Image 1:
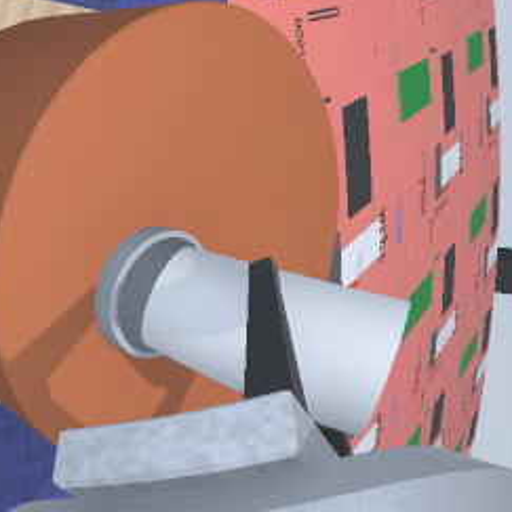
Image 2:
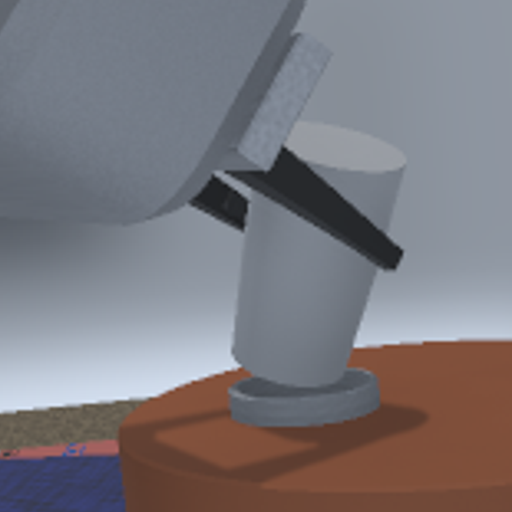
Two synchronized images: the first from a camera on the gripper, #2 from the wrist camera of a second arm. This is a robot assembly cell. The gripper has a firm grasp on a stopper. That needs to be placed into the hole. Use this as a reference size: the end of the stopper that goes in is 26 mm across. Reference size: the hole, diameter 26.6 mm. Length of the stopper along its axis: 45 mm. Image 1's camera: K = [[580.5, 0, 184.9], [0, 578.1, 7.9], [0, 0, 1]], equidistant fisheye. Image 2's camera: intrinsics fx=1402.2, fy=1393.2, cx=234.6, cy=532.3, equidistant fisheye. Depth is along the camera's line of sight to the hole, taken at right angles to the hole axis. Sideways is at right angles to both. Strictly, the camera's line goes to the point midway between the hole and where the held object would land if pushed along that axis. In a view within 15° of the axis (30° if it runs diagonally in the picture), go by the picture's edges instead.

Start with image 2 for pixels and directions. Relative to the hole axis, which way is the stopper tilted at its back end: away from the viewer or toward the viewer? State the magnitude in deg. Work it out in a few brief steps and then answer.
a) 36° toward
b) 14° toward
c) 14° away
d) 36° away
If it were straight, the stopper would be seen about 79° from end-on
It's seen about 65° from end-on
Its back end leans 79 - 65 = 14° toward the viewer, so its tip points away from the viewer
Answer: b
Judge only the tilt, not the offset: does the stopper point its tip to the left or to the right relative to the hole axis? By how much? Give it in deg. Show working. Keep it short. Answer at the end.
Tip at (288, 359)
30 mm back along its center line: (317, 219)
If it were straight, that would be at (274, 208)
The difference has a component of 41.6 px to the right
At about 5.28 px/mm, that's 41.6 / 5.28 = 7.9 mm
Its back end leans asin(7.9 / 30) = 15° that way, so its tip points to the left
Answer: 15° left
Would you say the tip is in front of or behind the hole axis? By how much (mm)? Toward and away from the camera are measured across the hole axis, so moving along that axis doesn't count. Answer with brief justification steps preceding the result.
Image 2: tip at (288, 359), hole at (303, 382)
Image 1: tip at (170, 297), hole at (165, 296)
Let g be the gap along the axis, d the offset away from image 2's camera, and s the offset to the right in image 2
s ≈ -2.5 mm
In image 2 it looks 4.6 mm out along the axis: 0.98 g + 0.21 d = 4.6
In image 1 it looks -0.2 mm across the axis (down is positive): -0.79 d - 0.62 s = -0.2
Solving: g = 4.2 mm, d = 2.2 mm
Answer: 2.2 mm behind
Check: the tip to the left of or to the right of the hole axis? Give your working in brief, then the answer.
Tip at (288, 359), hole at (303, 382)
Gap along the axis ≈ 4.2 mm
Pushed straight in, it lands at (290, 380)
Its miss has a component of 12.7 px to the left
Scale that way ≈ 5.1 px/mm
Offset = 12.7 / 5.1 = 2.5 mm
Answer: Left
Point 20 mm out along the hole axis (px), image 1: (241, 322)
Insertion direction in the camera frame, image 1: [-0.73, 0.07, 0.68]
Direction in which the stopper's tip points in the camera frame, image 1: [-0.88, -0.17, 0.44]
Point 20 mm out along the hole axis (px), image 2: (294, 281)
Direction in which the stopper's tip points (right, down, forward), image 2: [-0.17, 0.83, 0.54]
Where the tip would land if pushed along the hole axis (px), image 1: (156, 291)
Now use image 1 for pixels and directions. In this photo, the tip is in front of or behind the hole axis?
In front
